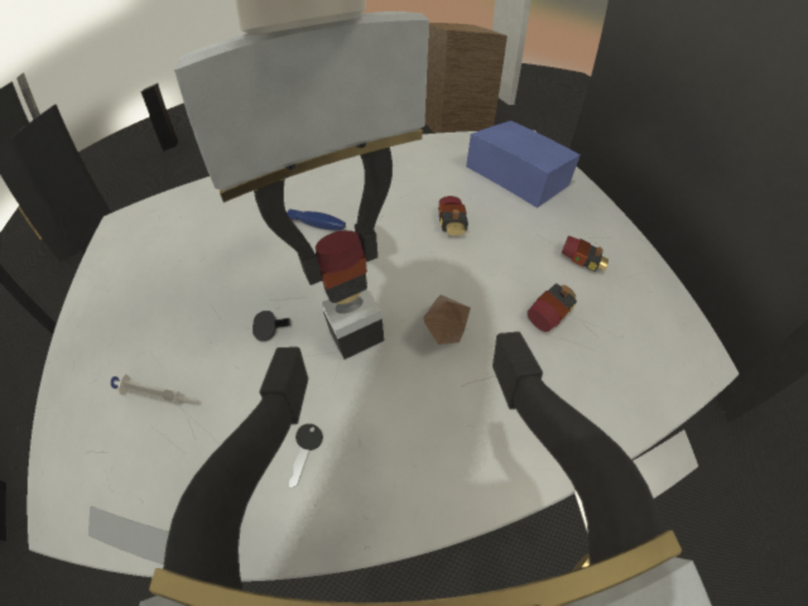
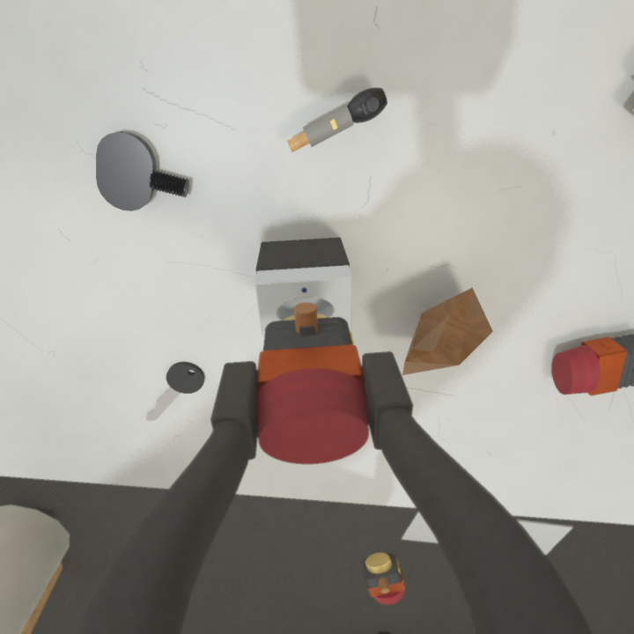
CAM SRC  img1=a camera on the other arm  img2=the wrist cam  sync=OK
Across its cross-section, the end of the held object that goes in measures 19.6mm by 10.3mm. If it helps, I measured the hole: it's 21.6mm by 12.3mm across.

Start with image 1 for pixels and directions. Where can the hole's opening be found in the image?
(349, 304)
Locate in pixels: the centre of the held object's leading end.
(347, 297)
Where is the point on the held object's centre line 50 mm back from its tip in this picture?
(337, 245)
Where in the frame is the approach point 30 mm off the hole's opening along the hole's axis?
(343, 277)
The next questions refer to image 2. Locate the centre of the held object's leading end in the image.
(306, 324)
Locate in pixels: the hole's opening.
(305, 312)
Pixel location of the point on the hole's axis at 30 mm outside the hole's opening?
(308, 358)
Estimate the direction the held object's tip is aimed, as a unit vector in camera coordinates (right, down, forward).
[-0.06, -0.50, 0.86]
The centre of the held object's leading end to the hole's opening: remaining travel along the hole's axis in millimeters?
9.4 mm
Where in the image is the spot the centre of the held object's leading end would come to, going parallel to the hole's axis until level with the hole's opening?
(305, 312)
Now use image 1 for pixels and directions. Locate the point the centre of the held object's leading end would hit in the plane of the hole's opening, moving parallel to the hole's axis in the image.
(349, 304)
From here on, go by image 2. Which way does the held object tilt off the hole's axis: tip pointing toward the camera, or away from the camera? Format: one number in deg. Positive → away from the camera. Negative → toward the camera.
0
